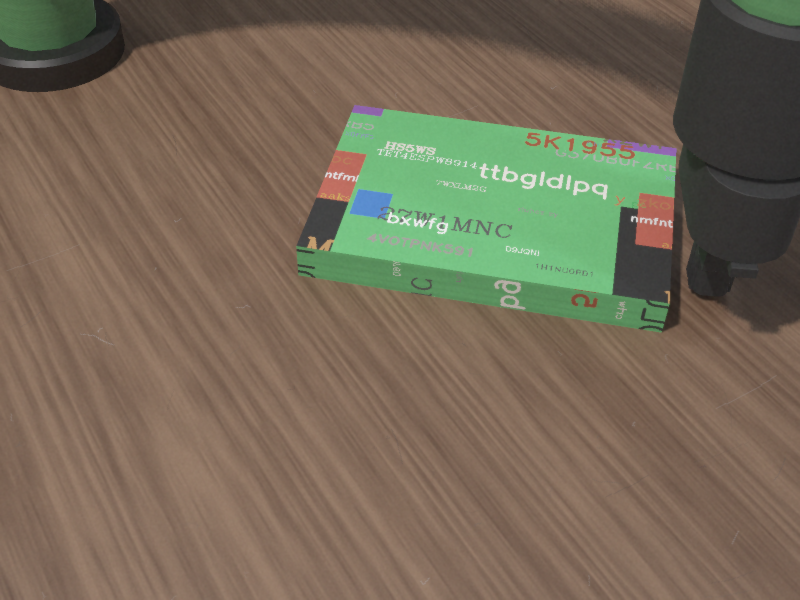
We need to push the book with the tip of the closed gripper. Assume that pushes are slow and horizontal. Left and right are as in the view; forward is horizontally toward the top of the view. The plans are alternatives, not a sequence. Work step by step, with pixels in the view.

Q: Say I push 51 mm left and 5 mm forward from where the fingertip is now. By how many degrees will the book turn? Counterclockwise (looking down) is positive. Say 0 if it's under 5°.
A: Center of mass: [495, 209]
Path: [707, 280] to [603, 272]
Looking along the push, its line passes 36 mm left of the center of mass.
Pushing on the left turns it clockwise.
Answer: -8

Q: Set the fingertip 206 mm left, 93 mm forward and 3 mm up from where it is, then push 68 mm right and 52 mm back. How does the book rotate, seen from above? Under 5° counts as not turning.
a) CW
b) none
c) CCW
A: Center of mass: [495, 209]
Path: [306, 156] to [430, 218]
Looking along the push, its line passes 24 mm right of the center of mass.
Pushing on the right turns it counterclockwise.
Answer: c

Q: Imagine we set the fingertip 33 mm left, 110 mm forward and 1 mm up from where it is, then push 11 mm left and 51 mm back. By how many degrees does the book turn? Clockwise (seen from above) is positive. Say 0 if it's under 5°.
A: Center of mass: [495, 209]
Path: [611, 144] to [605, 202]
Looking along the push, its line passes 57 mm left of the center of mass.
Pushing on the left turns it clockwise.
Answer: 20
